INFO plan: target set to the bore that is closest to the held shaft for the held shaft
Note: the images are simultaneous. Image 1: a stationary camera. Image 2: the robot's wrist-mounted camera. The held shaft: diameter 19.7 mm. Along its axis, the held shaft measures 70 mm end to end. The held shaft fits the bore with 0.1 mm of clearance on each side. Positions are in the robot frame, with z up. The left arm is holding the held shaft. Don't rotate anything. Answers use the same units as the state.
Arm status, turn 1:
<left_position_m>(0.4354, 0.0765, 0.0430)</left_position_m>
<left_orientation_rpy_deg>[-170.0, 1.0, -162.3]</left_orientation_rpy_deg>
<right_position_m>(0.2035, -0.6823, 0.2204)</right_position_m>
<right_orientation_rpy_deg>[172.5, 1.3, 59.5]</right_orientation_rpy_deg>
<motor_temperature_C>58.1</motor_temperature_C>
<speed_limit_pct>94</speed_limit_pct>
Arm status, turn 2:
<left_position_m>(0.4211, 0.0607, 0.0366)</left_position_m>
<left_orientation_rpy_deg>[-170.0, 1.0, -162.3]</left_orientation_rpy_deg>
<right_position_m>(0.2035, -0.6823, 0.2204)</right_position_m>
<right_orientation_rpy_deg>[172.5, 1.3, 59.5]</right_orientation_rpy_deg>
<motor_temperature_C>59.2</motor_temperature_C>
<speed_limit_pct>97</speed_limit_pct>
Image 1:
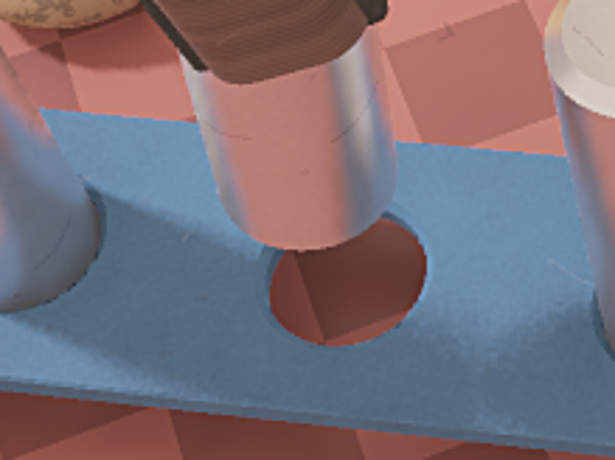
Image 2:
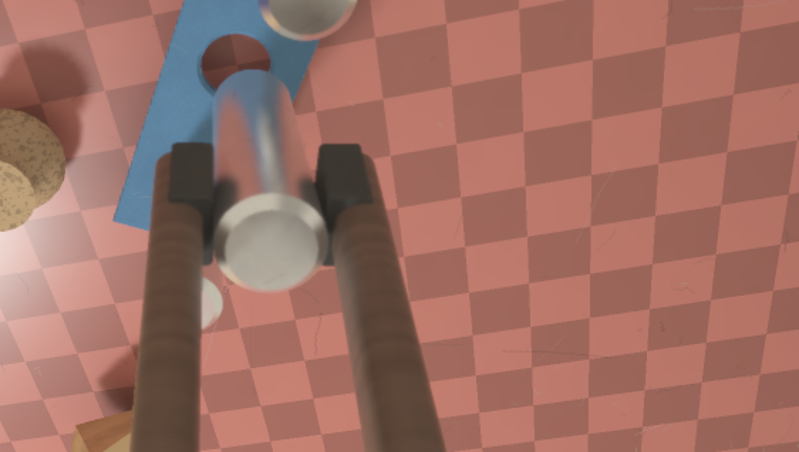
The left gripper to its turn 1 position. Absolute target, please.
(0.4354, 0.0765, 0.0430)

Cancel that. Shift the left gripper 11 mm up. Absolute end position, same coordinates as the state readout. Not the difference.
(0.4211, 0.0607, 0.0476)
